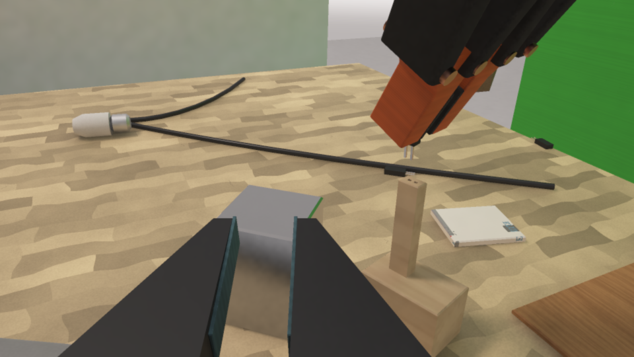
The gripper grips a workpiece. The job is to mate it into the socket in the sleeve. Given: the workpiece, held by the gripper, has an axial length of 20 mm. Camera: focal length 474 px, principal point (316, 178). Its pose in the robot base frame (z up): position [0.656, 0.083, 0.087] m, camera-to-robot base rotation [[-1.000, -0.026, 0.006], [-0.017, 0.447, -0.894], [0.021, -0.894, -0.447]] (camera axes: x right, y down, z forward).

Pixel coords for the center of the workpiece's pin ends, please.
(408, 158)

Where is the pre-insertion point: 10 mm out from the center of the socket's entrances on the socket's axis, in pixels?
(416, 154)

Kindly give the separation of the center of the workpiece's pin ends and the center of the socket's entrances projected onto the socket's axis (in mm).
9.0

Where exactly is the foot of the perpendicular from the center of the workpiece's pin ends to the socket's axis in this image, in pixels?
(415, 157)

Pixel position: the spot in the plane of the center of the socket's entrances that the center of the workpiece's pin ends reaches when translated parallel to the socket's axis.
(405, 182)

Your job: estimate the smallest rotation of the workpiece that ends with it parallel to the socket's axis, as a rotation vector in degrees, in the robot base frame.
[5, -3, 0]

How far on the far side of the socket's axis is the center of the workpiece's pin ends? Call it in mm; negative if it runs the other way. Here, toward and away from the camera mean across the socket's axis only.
-1.5

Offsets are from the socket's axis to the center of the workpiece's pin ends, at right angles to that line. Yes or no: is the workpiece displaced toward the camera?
Yes

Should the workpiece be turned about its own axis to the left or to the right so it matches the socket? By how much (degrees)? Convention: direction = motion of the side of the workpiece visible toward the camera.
Can't tell exactly from this view: probably between 18° left and 30° right. I'd look again from closer, or from another side.

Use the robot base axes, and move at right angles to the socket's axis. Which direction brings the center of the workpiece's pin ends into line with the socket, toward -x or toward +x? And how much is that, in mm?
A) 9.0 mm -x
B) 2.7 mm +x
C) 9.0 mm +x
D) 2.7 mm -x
D

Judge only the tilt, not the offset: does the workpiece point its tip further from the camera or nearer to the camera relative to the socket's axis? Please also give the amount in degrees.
Unclear from this view: probably between 12° nearer and 16° further. I'd look again from closer, or from another side.

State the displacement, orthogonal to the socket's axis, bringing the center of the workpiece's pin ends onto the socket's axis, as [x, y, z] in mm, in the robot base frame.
[-2.7, -1.0, 0.0]

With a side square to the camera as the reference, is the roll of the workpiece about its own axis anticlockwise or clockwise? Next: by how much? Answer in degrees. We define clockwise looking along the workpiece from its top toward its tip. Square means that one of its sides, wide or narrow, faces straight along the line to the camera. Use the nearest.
Can't tell exactly from this view: somewhere between 60° clockwise and 13° clockwise. I'd look again from closer, or from another side.
